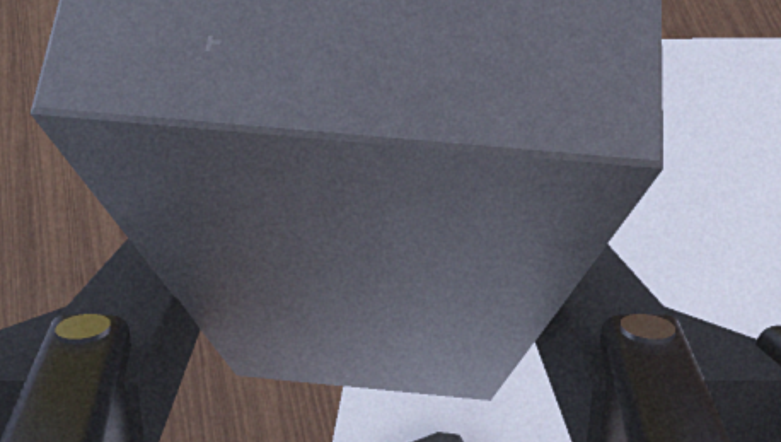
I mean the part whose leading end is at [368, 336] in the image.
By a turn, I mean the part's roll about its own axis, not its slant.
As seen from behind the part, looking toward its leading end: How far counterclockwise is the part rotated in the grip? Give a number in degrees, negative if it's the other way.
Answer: -5.8

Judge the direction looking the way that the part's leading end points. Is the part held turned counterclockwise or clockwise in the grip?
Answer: Clockwise
